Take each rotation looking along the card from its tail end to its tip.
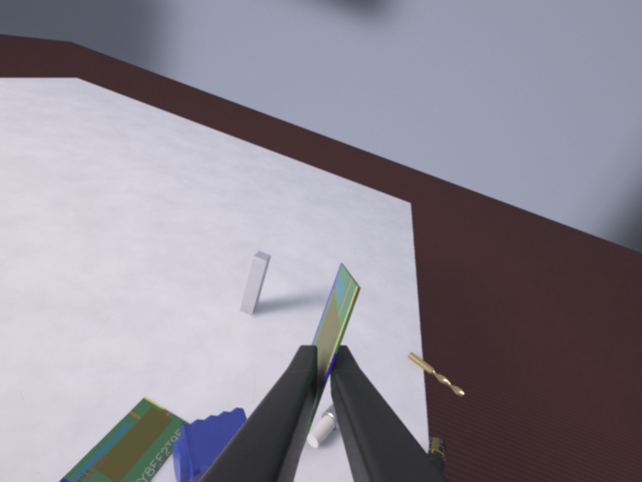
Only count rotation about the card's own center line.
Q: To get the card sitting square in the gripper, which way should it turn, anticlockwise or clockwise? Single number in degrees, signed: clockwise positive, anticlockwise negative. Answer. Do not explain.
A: -20
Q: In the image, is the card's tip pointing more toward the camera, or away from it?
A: away
